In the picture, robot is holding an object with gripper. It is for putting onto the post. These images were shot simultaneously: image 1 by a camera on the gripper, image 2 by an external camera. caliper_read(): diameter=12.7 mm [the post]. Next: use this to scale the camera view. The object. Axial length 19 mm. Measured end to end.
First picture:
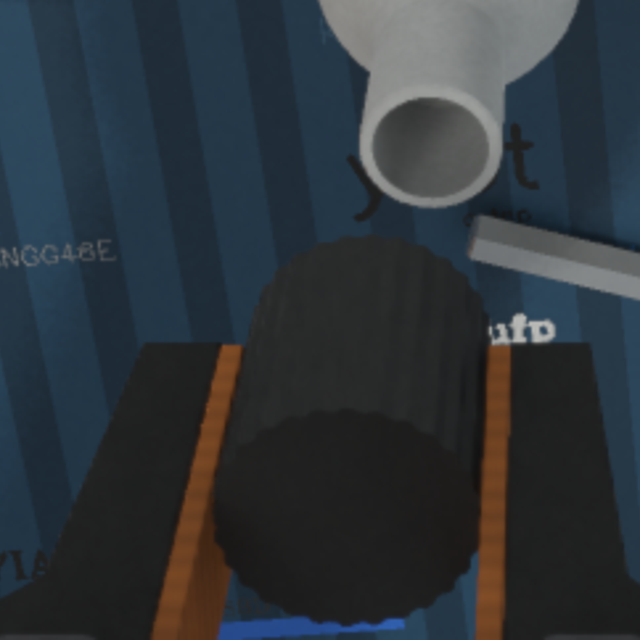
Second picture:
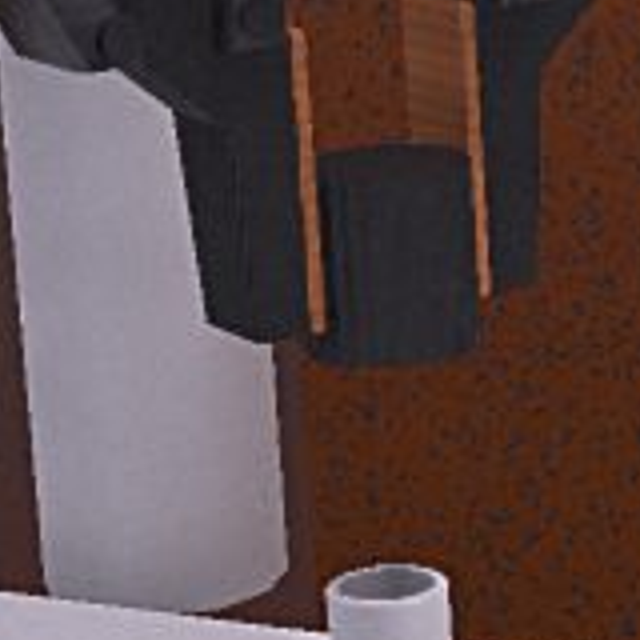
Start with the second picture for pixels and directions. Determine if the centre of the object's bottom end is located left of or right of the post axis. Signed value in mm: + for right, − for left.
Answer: 2

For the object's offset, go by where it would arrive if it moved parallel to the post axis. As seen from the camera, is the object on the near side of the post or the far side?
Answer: far

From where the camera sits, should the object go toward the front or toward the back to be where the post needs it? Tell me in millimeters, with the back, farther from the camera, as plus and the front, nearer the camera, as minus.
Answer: -2 mm
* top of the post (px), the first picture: (430, 148)
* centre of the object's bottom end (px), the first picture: (371, 336)
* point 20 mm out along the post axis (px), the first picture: (416, 288)
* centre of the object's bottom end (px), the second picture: (394, 344)
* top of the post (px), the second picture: (386, 584)
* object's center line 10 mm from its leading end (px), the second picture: (387, 251)
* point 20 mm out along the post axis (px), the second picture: (374, 400)
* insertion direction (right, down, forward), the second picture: [0.05, 0.97, 0.25]
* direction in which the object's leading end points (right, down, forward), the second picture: [0.05, 0.97, 0.25]
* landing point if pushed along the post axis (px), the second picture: (409, 577)
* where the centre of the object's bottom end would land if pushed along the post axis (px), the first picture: (395, 151)

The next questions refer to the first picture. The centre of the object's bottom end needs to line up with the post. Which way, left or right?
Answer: right

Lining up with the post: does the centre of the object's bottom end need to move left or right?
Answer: right
